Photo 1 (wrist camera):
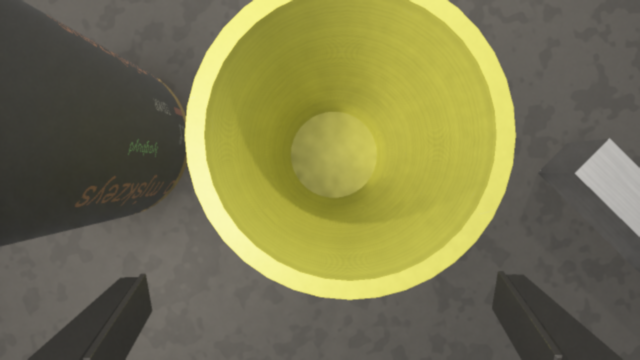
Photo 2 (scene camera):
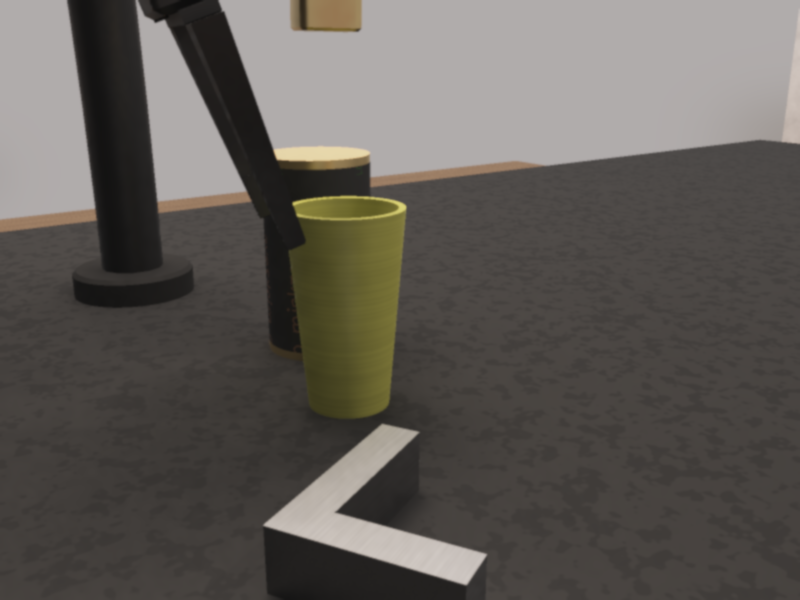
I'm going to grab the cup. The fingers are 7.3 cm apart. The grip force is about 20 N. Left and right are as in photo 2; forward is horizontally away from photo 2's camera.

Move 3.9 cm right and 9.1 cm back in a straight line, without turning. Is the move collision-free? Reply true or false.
false
